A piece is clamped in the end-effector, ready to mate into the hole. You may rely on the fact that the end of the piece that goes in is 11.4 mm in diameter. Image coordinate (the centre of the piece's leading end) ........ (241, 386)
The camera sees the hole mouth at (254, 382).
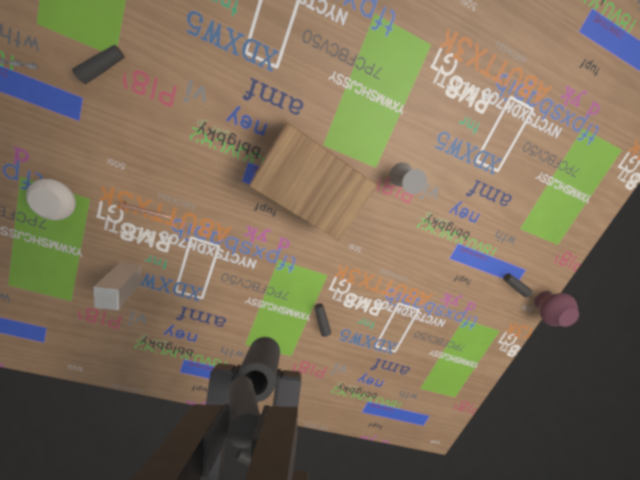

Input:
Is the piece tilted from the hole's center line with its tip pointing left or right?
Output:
Left
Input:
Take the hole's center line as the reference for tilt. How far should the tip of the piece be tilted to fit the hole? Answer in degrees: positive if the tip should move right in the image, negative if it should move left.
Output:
+11°
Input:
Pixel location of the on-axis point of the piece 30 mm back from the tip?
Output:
(244, 421)
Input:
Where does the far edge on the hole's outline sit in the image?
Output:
(250, 395)
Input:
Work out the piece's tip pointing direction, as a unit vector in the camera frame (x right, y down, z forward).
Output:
[-0.28, -0.03, 0.96]
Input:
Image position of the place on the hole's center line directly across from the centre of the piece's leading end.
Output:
(253, 388)
